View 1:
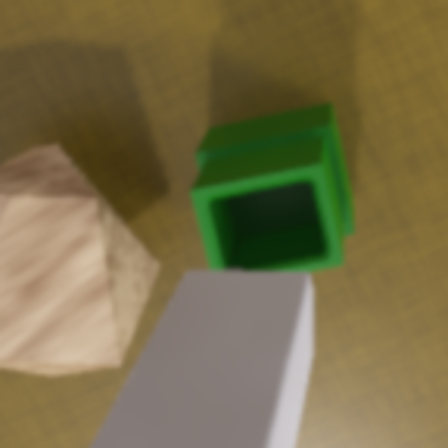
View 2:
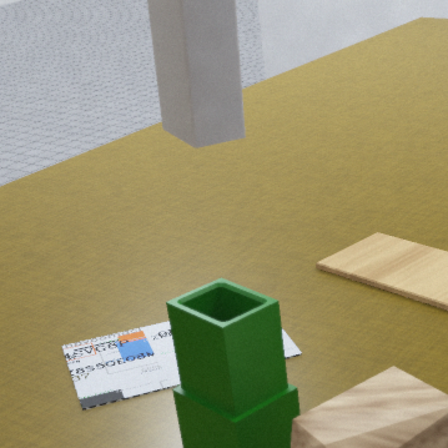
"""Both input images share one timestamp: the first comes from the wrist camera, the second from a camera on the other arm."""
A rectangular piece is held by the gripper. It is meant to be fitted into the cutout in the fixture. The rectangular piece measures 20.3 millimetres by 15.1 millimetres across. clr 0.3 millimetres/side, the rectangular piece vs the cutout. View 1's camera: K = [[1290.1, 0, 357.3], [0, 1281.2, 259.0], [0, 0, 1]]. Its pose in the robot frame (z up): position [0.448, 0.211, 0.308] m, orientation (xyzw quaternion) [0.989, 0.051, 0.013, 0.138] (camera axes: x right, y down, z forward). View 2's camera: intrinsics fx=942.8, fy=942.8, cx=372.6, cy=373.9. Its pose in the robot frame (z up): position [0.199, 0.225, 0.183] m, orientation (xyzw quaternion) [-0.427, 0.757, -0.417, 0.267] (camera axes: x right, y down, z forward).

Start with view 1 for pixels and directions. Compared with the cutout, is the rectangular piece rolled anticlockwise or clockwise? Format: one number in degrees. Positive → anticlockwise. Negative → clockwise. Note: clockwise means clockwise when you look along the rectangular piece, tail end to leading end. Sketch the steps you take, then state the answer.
Across its leading end, its midline runs from (185, 315) to (312, 316)
Matched to the cutout, that would run from (187, 327) to (310, 304)
So it's rolled about 12° clockwise
Answer: -12

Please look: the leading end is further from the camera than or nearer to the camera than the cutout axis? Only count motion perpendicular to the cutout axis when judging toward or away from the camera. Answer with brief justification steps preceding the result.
View 1: leading end at (248, 316), cutout at (267, 228)
View 2: leading end at (203, 132), cutout at (222, 301)
Let g be the gap along the axis, d the offset away from view 1's camera, and s the offset to the right in view 1
s ≈ 0.0 mm
In view 1 it looks 14.4 mm out along the axis: 0.26 g + 0.97 d = 14.4
In view 2 it looks 45.1 mm out along the axis: 0.9 g + 0.08 d + 0.42 s = 45.1
Solving: g = 50.0 mm, d = 1.4 mm
Answer: Further

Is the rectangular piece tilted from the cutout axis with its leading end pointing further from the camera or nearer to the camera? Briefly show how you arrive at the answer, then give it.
If it were straight, the rectangular piece would be seen about 19° from end-on
It's seen about 21° from end-on
Its tail end leans 21 - 19 = 2° further from the camera, so its leading end points nearer to the camera
Answer: Nearer
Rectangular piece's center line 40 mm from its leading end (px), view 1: (211, 419)
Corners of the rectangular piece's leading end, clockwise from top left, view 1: (183, 270), (311, 271), (312, 360), (187, 359)
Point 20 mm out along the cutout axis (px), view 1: (261, 256)
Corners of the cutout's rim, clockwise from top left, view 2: (178, 301), (220, 282), (265, 301), (224, 321)
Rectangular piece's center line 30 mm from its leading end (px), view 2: (192, 15)
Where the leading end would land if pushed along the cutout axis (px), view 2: (227, 300)
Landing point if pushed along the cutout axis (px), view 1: (266, 236)
